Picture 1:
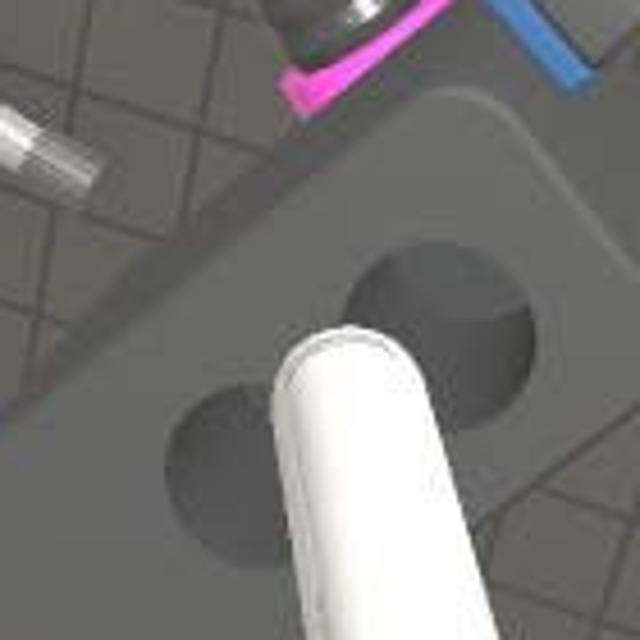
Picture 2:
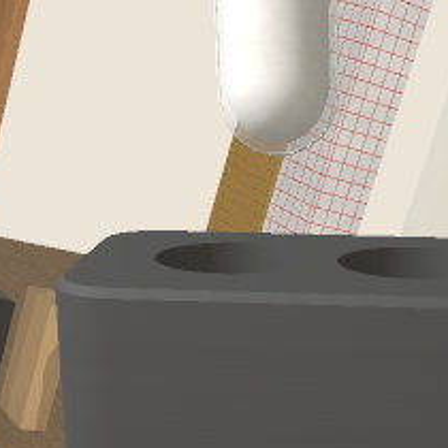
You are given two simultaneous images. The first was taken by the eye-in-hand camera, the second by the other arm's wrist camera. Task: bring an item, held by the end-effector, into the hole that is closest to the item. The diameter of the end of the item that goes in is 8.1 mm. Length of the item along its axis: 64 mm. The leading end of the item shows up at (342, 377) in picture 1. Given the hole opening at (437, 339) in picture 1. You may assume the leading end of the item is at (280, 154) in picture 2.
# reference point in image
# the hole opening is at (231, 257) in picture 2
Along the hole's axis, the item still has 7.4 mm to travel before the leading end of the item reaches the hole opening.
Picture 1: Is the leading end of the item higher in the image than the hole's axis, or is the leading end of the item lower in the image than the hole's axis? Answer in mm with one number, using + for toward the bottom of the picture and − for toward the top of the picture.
+0.4
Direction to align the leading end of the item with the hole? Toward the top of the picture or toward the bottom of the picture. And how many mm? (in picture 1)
0.4 mm up
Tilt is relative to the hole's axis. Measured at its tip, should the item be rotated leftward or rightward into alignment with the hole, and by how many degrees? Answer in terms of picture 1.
Rightward, 11°
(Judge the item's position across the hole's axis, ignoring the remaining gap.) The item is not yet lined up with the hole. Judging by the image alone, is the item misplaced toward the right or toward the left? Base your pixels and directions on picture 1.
Toward the left
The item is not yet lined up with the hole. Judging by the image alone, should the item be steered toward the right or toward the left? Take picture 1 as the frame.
Toward the right
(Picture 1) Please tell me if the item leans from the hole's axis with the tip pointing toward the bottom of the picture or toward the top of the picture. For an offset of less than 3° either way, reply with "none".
Up
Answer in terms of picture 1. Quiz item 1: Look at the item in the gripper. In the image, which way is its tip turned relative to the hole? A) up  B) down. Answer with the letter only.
A
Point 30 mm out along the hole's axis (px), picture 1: (384, 490)
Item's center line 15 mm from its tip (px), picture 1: (369, 494)
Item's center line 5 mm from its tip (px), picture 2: (278, 76)
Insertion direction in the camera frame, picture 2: [-0.01, 0.92, 0.38]
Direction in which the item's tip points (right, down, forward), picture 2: [0.03, 0.99, 0.15]
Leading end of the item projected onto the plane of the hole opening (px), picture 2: (280, 265)
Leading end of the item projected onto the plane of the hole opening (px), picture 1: (358, 344)
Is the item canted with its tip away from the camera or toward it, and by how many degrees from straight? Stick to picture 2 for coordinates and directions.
Tip toward the camera, 14°
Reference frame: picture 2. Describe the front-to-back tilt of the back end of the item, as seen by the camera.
Leaning away from the camera
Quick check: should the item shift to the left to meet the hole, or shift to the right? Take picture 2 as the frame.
It should shift to the left.
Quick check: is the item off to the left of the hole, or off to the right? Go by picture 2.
It's off to the right.
